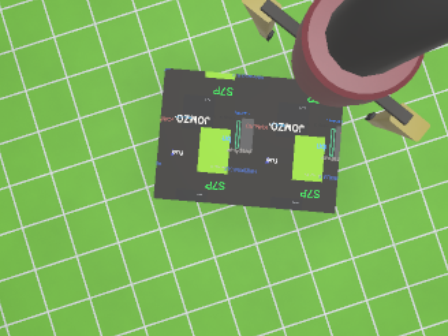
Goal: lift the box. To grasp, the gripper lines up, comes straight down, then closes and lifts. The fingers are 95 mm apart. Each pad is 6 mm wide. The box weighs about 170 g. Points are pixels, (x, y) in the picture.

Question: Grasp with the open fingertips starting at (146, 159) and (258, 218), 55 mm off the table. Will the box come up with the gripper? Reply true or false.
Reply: false
